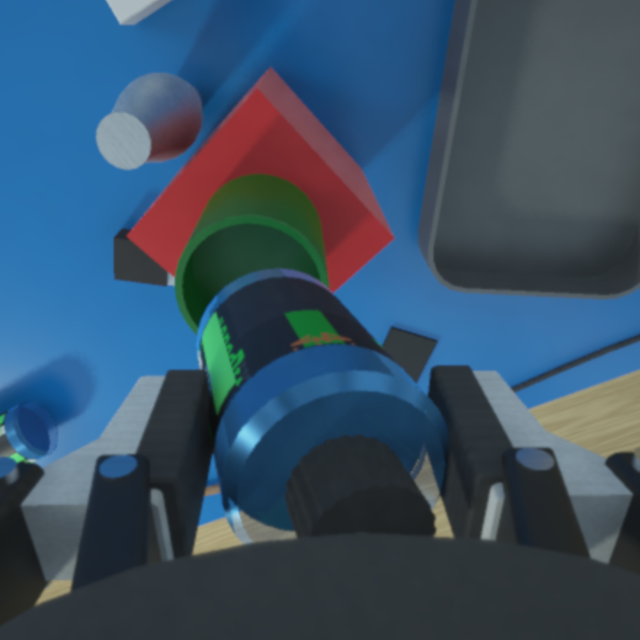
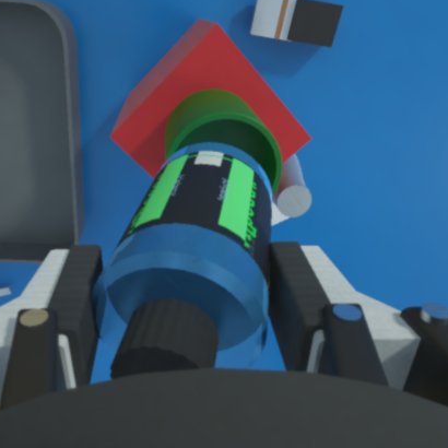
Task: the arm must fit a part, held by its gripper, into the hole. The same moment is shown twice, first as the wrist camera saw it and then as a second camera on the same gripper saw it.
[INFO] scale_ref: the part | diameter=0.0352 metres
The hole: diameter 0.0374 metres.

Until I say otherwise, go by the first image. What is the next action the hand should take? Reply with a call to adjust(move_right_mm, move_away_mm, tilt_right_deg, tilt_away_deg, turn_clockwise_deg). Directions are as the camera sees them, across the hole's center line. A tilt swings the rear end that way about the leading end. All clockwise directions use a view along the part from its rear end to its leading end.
adjust(-6.5, -0.5, -11, 7, 0)

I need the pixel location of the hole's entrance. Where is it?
(252, 292)

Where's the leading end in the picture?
(272, 340)

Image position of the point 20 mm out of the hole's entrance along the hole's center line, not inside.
(246, 325)

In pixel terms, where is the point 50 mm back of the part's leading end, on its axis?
(330, 457)

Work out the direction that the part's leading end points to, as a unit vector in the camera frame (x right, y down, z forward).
[-0.23, -0.42, 0.88]

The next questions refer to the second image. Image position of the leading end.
(212, 196)

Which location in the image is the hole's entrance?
(223, 173)

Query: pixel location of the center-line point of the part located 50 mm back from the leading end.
(181, 306)

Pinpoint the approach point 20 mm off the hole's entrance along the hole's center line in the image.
(230, 194)

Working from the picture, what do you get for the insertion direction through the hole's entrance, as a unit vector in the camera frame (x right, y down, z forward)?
[-0.02, -0.49, 0.87]

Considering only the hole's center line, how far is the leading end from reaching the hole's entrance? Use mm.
25.6 mm

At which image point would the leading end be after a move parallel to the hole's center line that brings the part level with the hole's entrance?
(205, 169)

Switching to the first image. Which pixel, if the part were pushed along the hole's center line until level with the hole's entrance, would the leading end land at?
(276, 297)

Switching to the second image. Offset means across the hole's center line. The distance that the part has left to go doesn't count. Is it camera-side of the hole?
Yes.

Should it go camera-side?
No.

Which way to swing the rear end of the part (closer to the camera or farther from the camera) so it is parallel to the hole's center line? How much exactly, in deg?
Closer, 1°
